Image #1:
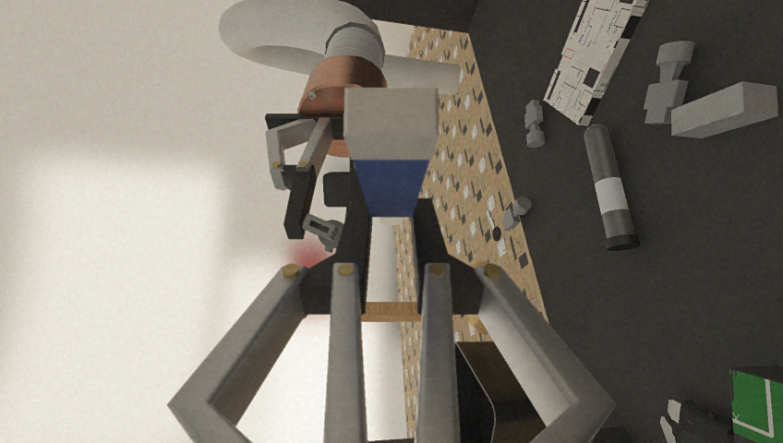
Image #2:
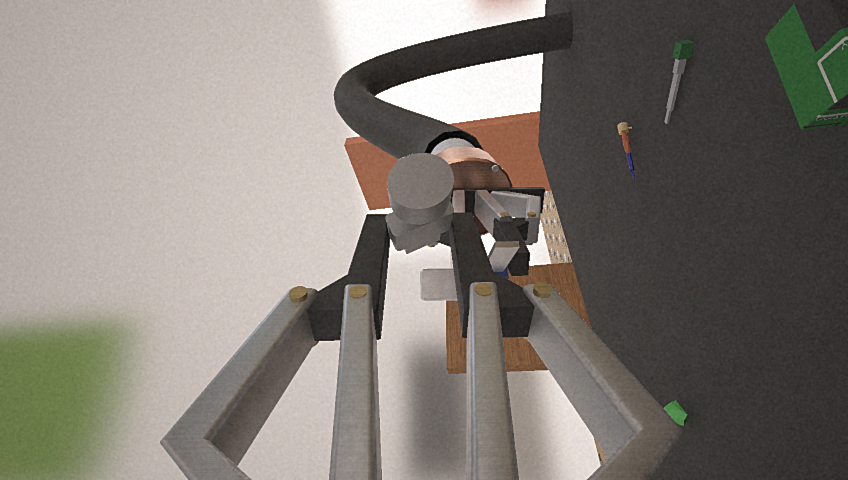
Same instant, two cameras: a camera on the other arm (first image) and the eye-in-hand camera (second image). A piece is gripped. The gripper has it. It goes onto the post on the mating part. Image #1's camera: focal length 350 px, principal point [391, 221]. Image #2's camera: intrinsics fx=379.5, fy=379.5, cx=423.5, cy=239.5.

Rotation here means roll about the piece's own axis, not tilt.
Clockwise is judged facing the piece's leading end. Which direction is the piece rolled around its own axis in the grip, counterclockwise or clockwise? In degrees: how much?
23.8° clockwise
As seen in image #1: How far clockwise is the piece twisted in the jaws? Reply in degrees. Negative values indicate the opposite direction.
23.8
